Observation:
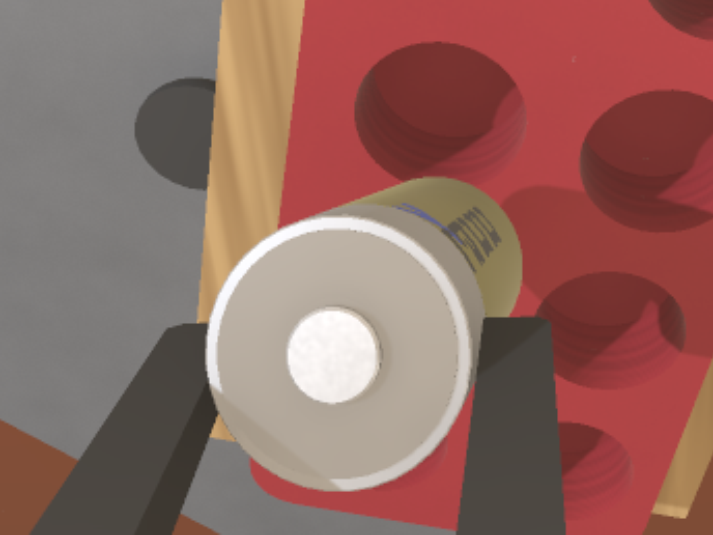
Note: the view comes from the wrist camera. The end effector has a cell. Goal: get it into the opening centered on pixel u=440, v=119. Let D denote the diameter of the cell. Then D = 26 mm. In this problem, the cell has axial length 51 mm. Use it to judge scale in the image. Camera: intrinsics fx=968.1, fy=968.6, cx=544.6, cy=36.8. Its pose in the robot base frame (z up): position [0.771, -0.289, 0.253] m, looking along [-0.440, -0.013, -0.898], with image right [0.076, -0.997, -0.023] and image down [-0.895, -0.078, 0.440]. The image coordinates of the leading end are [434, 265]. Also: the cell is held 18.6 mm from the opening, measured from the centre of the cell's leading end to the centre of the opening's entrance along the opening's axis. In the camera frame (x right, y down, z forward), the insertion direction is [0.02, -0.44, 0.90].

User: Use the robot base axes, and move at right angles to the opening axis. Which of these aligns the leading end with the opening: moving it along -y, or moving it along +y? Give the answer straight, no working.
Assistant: +y

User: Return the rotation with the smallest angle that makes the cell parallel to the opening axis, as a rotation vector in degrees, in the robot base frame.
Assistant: [6, -30, 0]

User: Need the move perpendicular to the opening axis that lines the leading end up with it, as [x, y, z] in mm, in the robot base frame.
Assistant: [13.7, 1.8, 0.0]

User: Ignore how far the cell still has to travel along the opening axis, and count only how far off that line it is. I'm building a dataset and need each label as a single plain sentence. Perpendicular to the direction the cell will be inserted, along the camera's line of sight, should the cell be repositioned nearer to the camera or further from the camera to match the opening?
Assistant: It should be repositioned nearer to the camera.

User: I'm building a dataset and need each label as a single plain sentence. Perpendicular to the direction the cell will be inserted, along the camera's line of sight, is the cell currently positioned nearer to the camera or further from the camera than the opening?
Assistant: It is positioned further from the camera.

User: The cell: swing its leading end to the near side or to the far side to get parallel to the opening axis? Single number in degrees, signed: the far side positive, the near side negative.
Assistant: -29

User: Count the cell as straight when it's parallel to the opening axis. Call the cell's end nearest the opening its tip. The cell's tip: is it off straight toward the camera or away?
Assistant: Away, by 29°.

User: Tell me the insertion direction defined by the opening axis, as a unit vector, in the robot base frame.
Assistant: [0.00, 0.00, -1.00]

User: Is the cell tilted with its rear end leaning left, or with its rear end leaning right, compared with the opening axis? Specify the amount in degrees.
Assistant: Left, 9 degrees

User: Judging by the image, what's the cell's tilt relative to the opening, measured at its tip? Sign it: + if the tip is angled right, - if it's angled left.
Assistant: 9°

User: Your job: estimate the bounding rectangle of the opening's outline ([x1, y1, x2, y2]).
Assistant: [354, 42, 526, 190]

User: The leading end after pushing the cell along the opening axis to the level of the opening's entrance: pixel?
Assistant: [449, 191]

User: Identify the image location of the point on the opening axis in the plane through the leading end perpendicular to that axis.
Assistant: [424, 187]
